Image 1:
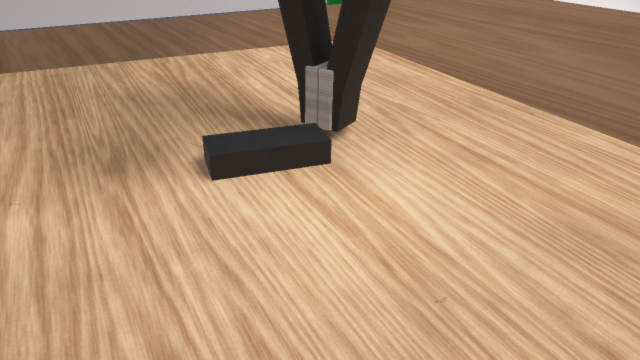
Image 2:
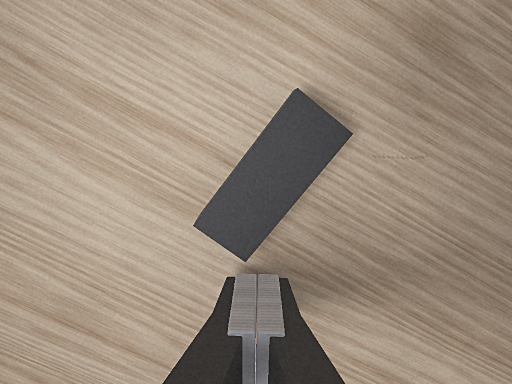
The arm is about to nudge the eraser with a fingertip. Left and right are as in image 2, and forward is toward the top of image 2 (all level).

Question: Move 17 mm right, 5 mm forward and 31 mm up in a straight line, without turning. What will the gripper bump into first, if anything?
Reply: Nothing
